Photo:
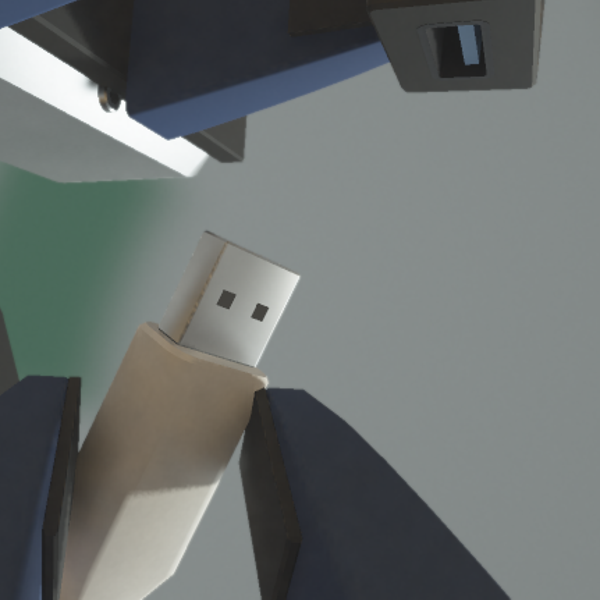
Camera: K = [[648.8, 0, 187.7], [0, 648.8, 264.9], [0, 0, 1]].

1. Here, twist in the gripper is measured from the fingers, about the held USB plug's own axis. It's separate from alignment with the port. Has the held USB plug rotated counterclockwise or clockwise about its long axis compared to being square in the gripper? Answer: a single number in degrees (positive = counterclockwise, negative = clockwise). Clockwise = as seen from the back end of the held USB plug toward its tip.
-30

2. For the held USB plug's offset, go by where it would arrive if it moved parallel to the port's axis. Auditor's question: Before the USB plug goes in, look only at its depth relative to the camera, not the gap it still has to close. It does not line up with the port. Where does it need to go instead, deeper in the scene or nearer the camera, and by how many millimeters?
Nearer the camera, 5 mm

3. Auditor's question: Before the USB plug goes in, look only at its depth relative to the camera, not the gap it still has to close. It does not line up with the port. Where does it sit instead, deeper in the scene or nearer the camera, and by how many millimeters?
Deeper in the scene, 5 mm

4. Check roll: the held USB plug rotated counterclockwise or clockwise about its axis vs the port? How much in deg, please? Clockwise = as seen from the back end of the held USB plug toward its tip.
counterclockwise, 25 degrees

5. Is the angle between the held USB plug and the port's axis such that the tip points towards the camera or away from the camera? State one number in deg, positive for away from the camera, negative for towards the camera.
-4

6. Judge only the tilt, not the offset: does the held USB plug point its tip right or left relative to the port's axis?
right

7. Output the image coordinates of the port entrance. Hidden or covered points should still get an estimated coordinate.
(458, 53)

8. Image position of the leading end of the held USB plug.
(254, 252)

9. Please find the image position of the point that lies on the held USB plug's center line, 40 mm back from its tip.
(101, 565)

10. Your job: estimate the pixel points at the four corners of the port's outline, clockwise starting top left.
(424, 27), (480, 23), (487, 75), (439, 77)

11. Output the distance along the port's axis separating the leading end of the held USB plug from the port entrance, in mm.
21 mm

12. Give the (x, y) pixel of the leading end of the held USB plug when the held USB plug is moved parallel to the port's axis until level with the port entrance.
(278, 64)
